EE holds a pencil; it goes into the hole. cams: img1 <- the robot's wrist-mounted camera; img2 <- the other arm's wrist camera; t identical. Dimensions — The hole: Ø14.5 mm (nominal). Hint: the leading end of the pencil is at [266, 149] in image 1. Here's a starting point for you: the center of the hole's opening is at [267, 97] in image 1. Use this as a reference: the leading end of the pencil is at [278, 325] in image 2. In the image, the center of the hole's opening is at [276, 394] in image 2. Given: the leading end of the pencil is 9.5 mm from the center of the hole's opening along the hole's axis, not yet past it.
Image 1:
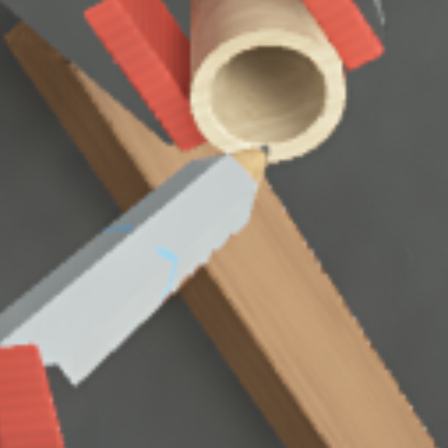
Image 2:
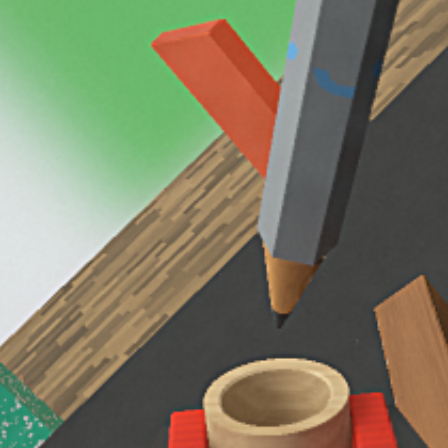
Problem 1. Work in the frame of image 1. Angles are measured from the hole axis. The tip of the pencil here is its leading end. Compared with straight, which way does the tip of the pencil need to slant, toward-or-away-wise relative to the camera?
Toward the camera
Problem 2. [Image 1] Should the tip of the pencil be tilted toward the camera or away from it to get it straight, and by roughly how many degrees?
Toward the camera, 16°
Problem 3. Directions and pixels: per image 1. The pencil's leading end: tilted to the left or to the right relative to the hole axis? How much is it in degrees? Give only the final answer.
20° right
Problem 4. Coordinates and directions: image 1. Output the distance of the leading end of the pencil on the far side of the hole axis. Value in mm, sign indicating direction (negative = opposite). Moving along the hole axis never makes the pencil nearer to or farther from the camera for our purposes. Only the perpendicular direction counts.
1.6
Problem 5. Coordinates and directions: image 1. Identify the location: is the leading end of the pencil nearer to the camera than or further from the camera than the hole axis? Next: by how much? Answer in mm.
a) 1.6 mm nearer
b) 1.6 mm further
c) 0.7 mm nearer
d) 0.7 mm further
b
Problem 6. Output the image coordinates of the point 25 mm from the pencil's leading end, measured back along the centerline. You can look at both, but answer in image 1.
[192, 214]
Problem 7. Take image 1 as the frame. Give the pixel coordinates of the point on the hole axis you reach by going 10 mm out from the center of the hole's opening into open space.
[270, 139]
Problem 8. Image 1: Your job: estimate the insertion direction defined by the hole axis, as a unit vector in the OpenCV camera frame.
[0.12, -0.57, 0.81]
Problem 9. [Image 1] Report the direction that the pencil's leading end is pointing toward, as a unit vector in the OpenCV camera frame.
[0.49, -0.32, 0.81]
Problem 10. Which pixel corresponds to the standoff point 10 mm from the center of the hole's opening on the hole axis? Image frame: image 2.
[269, 327]
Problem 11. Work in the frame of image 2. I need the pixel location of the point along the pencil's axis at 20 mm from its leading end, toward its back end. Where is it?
[301, 215]
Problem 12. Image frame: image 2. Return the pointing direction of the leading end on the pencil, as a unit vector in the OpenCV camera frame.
[-0.15, 0.64, 0.75]
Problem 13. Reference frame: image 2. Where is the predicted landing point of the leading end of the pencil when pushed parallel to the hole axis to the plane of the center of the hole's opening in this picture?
[284, 389]
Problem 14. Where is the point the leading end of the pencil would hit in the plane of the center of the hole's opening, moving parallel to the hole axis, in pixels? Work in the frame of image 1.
[264, 109]
